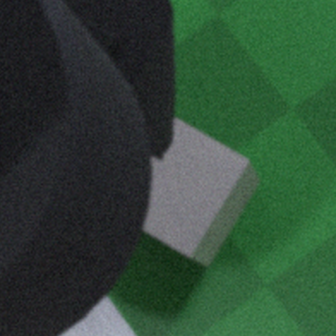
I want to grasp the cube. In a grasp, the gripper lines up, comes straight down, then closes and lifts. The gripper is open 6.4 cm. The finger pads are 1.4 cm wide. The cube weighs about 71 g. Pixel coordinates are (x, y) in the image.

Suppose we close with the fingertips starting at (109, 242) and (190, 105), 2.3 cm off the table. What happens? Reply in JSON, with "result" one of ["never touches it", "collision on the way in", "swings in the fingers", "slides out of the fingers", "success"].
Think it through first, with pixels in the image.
Way in: clear.
The fingers overlap it by 1.9 cm from their tips.
Width at the pads: 4.2 cm
Once gripped, the pads press on it head-on.
Weight: about 71 g
Center of mass: (182, 190), 1.7 cm horizontally from the middle of where it's gripped
The pads can hold that.
Answer: {"result": "success"}
